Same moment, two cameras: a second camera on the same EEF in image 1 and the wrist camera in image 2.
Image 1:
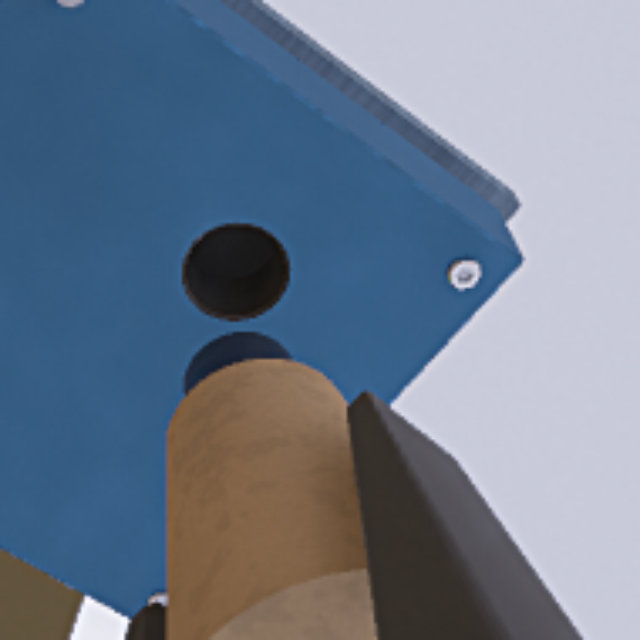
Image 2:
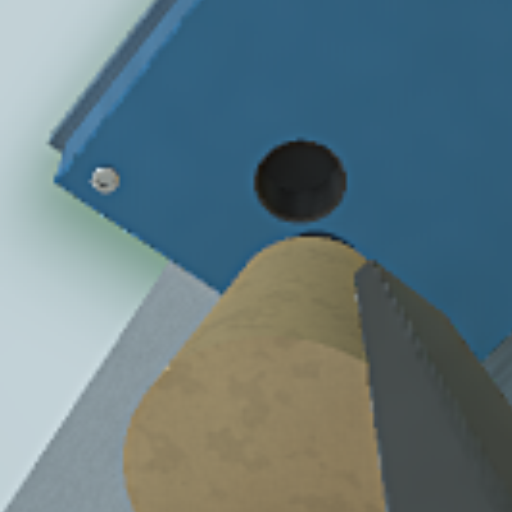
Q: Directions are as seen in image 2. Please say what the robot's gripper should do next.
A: Tilt the gripped workpiece's rear end 6° right and 5° to the far side, pivoting on its tip. Move the gripped workpiece 1.5 mm left and 0.9 mm to the near side. Then push it straight in.
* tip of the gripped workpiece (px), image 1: x=238, y=376
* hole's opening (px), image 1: x=236, y=272
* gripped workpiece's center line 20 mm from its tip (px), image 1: x=277, y=496
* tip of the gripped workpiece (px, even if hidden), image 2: x=317, y=273
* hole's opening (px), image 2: x=300, y=182
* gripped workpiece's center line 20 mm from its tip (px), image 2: x=303, y=345
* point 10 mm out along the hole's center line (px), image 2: x=302, y=213
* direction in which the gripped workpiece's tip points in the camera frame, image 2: [0.12, -0.38, 0.92]
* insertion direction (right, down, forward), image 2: [0.01, -0.45, 0.89]
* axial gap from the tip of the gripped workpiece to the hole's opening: 25.7 mm
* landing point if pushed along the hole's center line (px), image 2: x=311, y=187
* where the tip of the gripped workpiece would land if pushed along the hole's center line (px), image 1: x=223, y=267
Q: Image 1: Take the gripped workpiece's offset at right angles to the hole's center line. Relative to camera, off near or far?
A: Near
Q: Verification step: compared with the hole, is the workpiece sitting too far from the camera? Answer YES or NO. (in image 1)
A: NO
